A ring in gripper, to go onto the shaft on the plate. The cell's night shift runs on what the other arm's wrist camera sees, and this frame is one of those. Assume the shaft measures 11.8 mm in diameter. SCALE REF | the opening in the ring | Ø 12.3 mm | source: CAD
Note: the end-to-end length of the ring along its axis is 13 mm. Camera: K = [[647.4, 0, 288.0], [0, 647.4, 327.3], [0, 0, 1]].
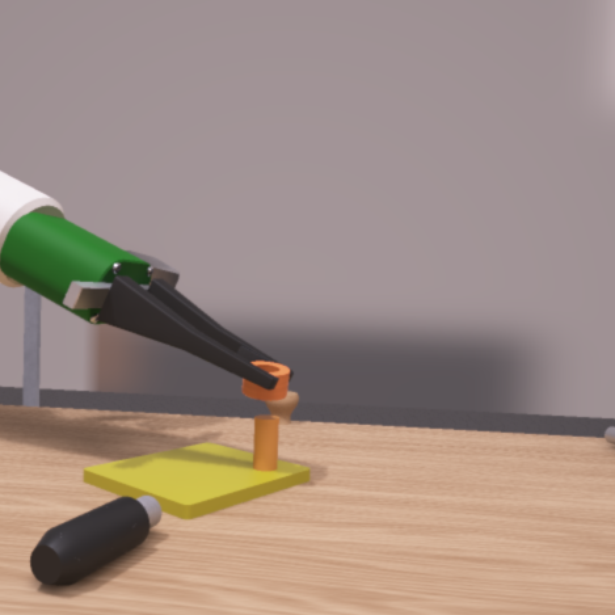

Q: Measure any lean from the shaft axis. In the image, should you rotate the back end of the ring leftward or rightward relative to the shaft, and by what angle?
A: Leftward, 4°
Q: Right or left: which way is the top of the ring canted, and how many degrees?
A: Right, 4 degrees
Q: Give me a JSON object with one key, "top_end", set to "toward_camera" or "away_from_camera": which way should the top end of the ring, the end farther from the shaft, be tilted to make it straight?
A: {"top_end": "away_from_camera"}
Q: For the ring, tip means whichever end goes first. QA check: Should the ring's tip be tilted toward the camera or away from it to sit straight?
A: The tip should be tilted 10° toward the camera.
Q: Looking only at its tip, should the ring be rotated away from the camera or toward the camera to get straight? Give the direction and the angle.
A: Toward the camera, 10°
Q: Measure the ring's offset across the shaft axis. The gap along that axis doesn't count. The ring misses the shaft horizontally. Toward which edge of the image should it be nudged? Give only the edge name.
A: right
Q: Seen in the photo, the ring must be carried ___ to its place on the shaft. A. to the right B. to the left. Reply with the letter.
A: A
